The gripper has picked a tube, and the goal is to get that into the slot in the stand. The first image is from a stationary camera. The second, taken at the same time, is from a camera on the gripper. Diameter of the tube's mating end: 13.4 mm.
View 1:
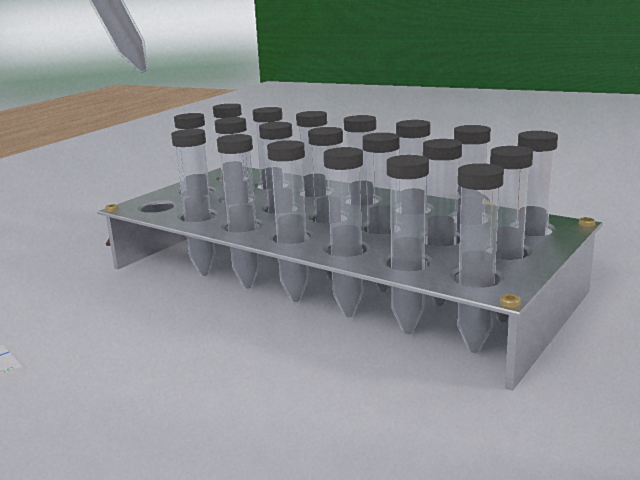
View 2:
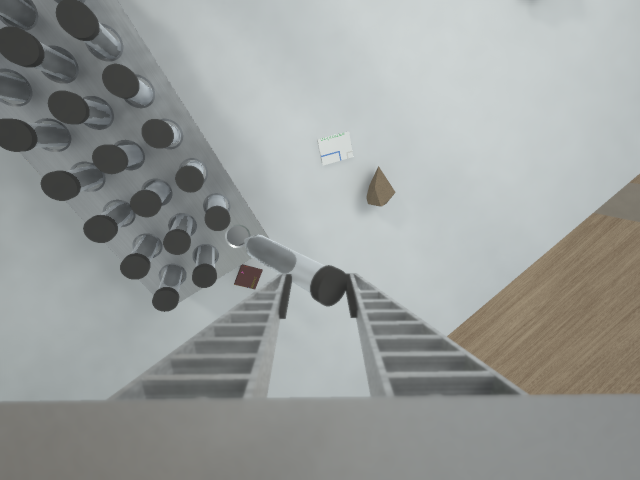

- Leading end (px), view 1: (144, 71)
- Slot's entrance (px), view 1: (157, 206)
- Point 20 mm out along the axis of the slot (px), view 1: (152, 169)
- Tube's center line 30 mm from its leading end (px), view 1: (111, 9)
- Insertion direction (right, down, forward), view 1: [0.05, 0.93, 0.36]
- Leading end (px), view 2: (246, 240)
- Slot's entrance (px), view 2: (237, 236)
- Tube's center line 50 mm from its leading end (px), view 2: (297, 268)
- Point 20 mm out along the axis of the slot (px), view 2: (239, 244)
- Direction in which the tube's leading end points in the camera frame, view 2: [-0.64, -0.25, 0.72]
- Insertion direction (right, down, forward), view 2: [-0.32, -0.31, 0.90]
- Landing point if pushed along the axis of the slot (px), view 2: (237, 212)
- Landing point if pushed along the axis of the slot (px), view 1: (164, 217)
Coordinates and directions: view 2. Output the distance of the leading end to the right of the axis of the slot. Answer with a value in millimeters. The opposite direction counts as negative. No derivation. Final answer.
5.0
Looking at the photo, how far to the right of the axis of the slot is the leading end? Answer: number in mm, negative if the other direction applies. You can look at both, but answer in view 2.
5.0
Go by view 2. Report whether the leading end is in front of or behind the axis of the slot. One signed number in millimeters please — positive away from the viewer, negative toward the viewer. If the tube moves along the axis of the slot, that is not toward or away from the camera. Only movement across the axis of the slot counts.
-19.0
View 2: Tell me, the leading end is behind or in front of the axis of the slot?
In front
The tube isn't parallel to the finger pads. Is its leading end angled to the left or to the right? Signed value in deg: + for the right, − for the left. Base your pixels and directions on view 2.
-39
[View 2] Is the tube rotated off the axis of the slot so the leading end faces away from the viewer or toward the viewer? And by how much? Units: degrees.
Toward, 4 degrees
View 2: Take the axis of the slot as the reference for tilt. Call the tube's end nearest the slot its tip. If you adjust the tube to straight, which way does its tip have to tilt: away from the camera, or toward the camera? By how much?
Away from the camera, 4 degrees
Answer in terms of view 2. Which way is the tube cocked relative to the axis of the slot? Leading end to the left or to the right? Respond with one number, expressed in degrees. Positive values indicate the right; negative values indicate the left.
-21
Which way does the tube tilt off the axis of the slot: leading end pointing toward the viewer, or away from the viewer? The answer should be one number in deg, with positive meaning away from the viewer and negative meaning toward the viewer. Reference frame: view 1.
5
